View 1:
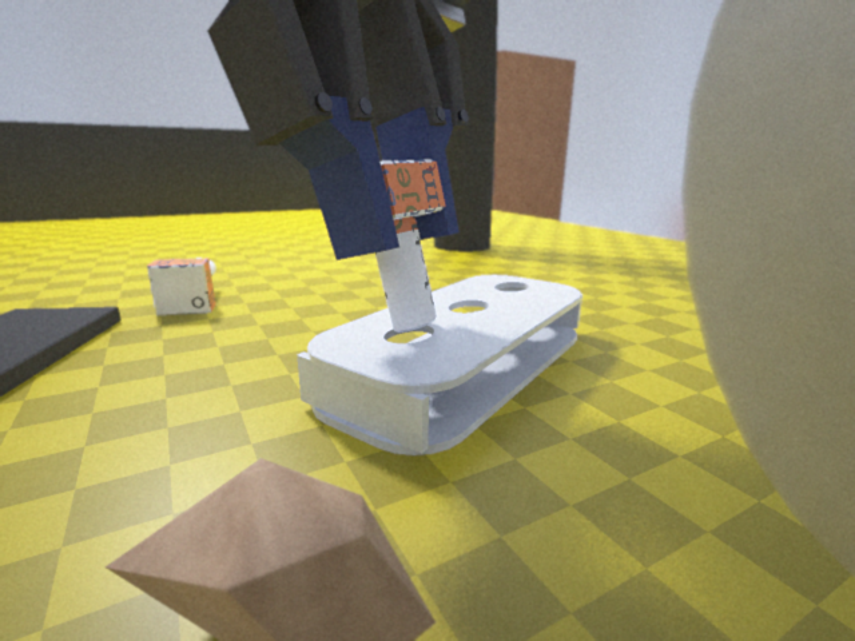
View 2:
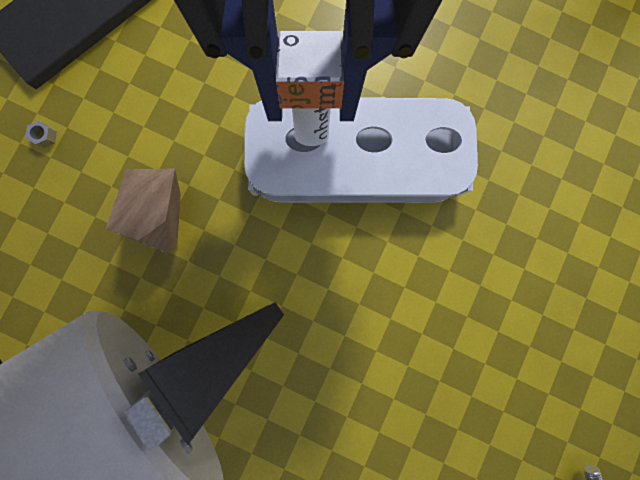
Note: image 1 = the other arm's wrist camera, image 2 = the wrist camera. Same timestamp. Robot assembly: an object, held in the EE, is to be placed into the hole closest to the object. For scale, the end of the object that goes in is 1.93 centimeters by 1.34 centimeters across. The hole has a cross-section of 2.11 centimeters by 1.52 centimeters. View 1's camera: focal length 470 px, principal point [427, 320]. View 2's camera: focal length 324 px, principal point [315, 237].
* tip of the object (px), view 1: [416, 325]
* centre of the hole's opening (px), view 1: [409, 333]
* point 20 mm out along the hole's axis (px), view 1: [409, 277]
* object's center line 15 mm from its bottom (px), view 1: [406, 284]
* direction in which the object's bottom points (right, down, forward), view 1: [0.22, 0.96, 0.19]
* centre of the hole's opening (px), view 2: [303, 138]
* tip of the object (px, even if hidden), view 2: [311, 137]
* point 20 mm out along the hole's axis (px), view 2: [303, 123]
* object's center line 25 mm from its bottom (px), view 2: [311, 105]
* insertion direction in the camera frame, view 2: [-0.02, 0.08, 1.00]
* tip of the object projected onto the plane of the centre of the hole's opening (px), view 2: [311, 138]
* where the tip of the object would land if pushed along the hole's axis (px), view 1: [416, 329]
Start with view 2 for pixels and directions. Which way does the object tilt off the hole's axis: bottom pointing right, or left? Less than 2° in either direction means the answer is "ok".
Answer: ok
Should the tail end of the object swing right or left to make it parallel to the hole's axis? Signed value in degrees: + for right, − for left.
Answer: +1
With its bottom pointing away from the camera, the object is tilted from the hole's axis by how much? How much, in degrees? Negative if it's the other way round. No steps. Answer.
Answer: -15
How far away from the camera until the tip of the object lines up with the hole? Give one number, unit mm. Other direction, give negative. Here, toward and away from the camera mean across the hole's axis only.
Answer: -0.5
